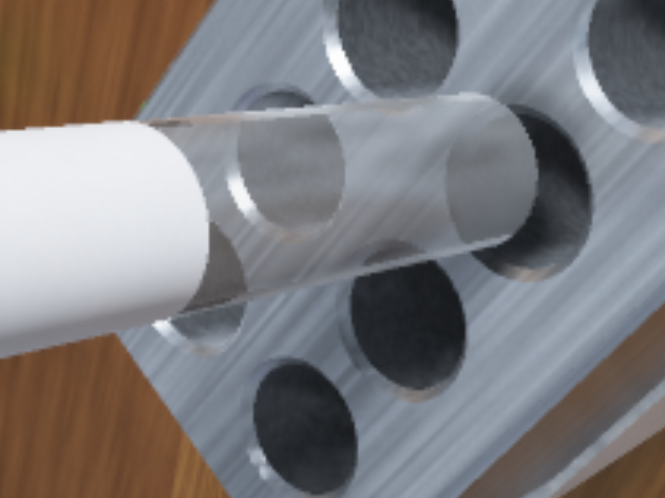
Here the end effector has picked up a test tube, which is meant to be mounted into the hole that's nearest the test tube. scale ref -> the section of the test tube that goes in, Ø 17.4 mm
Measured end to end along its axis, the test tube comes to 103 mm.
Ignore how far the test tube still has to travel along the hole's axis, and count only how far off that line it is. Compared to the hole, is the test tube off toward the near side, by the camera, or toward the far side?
Toward the far side, 1.1 mm.
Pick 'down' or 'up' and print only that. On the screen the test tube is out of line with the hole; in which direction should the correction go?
down
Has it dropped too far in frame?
No
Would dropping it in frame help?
Yes
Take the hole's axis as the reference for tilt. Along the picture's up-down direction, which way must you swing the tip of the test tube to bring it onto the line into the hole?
Upward
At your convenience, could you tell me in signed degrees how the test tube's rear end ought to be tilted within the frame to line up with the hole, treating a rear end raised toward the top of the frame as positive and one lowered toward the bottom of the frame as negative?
-4°
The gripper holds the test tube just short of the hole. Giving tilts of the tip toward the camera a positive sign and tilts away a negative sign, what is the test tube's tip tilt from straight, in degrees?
-2°
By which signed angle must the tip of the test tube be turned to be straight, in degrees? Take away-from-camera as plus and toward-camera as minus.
-2°
